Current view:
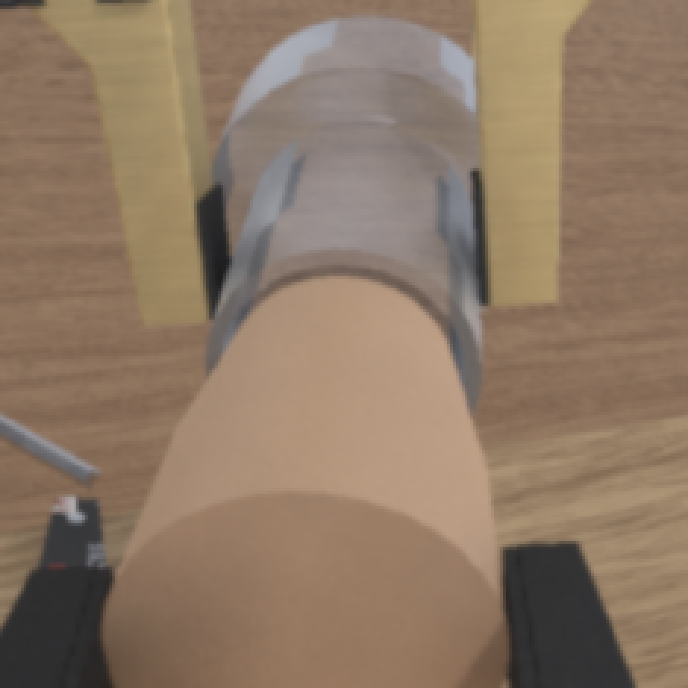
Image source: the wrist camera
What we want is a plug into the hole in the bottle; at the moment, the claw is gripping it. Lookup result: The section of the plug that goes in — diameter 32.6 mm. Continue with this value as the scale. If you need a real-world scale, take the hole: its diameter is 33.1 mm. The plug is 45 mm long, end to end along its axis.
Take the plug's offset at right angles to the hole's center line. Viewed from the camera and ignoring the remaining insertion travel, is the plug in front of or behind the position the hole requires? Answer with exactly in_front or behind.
in_front
